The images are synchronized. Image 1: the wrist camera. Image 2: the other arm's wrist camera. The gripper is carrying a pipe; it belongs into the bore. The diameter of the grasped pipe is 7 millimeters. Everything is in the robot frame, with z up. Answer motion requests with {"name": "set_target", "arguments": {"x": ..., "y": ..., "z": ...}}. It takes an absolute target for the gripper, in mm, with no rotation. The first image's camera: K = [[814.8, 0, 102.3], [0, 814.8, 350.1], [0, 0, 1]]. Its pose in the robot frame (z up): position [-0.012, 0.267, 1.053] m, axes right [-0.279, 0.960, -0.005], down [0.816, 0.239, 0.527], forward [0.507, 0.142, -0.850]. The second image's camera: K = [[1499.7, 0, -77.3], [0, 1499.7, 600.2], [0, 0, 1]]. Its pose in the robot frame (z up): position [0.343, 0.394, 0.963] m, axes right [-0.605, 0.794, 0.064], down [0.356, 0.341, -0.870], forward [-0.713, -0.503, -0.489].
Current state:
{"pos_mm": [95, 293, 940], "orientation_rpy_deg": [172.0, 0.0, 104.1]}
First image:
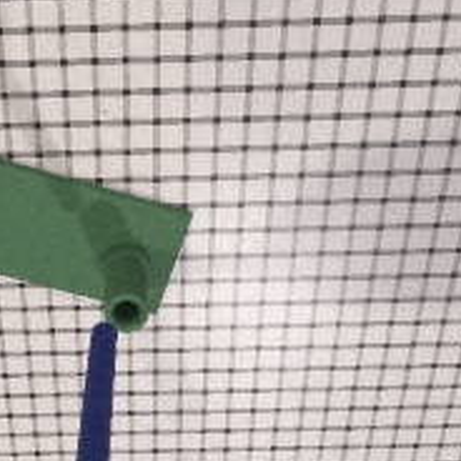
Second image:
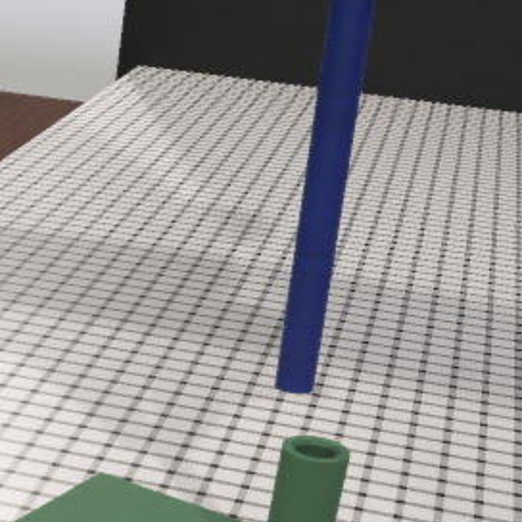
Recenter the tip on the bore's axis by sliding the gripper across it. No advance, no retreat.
{"name": "set_target", "arguments": {"x": 93, "y": 299, "z": 940}}

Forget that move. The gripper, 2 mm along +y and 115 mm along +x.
{"name": "set_target", "arguments": {"x": 210, "y": 295, "z": 940}}
